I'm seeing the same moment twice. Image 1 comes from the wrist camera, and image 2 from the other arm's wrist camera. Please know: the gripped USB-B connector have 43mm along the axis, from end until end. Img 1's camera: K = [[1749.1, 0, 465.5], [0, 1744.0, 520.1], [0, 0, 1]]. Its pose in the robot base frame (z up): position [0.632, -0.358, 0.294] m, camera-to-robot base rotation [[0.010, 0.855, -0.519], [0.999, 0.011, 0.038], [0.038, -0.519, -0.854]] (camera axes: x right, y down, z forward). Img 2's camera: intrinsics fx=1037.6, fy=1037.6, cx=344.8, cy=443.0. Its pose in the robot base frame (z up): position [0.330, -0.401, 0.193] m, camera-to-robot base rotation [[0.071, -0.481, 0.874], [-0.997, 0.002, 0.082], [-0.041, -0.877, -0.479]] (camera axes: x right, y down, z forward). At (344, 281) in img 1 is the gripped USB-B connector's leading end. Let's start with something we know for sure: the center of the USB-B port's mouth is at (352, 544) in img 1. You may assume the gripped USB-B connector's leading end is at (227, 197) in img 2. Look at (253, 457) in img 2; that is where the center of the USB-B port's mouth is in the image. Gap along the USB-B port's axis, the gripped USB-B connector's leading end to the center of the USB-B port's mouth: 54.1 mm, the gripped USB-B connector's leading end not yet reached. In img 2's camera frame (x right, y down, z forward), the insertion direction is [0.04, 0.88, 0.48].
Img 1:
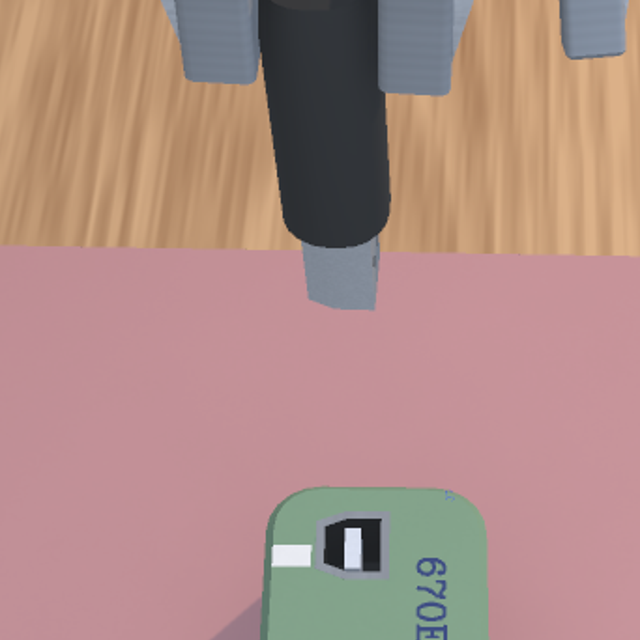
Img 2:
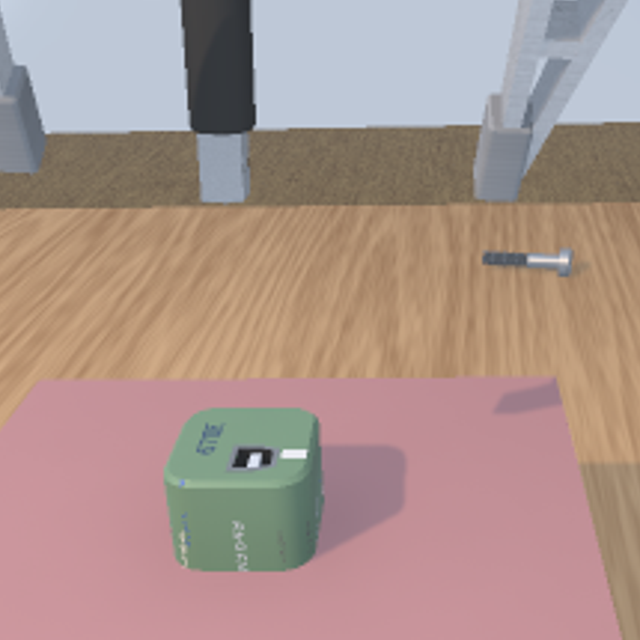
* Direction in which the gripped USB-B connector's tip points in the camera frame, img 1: [0.00, 0.51, 0.86]
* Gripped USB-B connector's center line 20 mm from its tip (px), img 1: (332, 154)
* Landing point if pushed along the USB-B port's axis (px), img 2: (252, 461)
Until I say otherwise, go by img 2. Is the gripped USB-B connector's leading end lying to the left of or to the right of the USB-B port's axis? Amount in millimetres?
0.3 mm left
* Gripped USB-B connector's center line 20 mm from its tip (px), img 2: (220, 79)
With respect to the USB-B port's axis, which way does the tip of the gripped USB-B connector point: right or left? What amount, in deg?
2° left
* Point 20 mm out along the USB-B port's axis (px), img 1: (349, 464)
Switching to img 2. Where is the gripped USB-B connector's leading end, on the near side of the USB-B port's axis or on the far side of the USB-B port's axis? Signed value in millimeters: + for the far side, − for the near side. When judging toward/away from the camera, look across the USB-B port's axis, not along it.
-1.6
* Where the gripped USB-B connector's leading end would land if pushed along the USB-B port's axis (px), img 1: (352, 534)
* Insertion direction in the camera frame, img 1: [-0.04, 0.52, 0.85]
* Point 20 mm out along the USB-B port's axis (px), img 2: (245, 368)
